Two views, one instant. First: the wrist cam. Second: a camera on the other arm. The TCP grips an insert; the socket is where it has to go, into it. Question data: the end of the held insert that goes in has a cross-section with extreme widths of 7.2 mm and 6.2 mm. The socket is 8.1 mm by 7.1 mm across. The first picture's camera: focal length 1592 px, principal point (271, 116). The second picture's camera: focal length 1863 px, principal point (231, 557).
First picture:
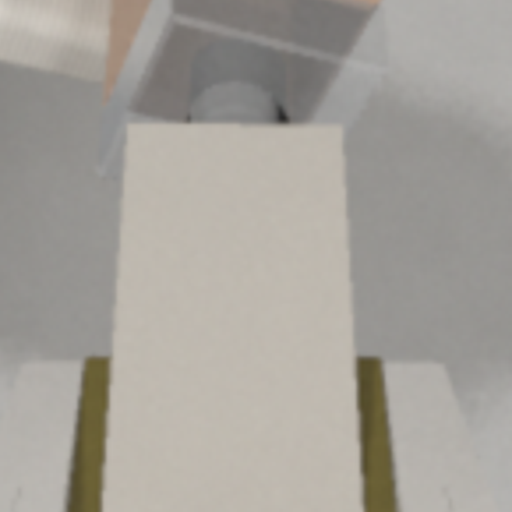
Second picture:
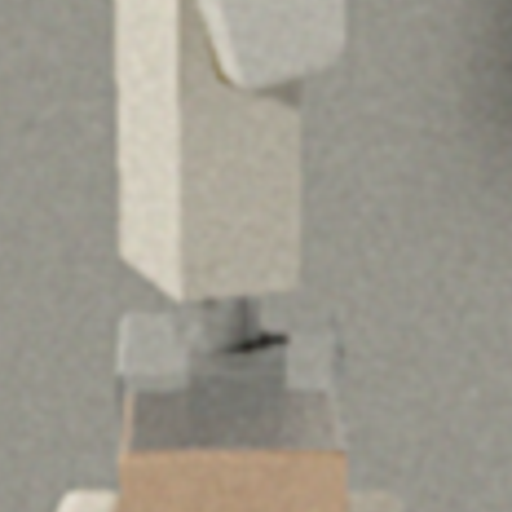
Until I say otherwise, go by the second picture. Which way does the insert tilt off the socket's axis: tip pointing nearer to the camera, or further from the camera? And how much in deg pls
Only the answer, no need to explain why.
0°

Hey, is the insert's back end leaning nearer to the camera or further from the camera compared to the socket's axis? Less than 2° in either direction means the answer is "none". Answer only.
none

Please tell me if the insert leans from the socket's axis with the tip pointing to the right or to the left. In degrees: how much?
0°

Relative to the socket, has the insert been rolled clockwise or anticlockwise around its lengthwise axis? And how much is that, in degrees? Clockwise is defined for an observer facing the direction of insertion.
19° anticlockwise

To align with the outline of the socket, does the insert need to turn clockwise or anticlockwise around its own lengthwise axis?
Clockwise

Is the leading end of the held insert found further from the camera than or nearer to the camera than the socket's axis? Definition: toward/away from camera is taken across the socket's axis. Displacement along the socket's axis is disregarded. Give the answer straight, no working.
Nearer

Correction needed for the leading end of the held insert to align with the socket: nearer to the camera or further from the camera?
Further
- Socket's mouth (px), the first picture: (238, 127)
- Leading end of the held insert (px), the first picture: (234, 110)
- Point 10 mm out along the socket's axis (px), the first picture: (237, 238)
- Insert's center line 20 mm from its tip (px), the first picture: (233, 347)
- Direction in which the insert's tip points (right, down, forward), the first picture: [-0.01, -0.74, 0.67]
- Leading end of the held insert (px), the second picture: (208, 341)
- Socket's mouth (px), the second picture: (230, 339)
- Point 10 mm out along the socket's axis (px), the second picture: (230, 217)
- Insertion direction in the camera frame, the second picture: [0.00, 0.92, 0.40]
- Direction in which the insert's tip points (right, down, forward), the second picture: [0.00, 0.92, 0.40]
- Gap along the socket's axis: 0.2 mm
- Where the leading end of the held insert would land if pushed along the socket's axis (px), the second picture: (208, 343)
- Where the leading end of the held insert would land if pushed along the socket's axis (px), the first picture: (234, 108)

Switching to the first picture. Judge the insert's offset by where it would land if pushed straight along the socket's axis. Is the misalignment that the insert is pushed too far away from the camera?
No

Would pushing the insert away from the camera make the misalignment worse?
No
